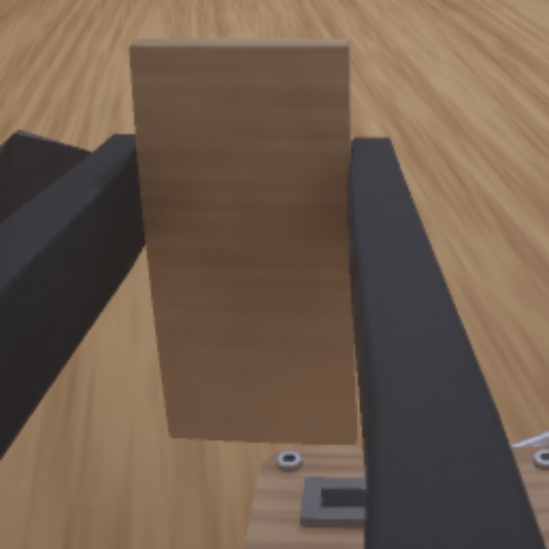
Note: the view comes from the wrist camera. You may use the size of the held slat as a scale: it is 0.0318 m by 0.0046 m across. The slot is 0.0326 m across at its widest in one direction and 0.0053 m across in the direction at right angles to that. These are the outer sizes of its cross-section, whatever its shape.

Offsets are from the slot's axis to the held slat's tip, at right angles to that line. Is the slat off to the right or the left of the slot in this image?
The left
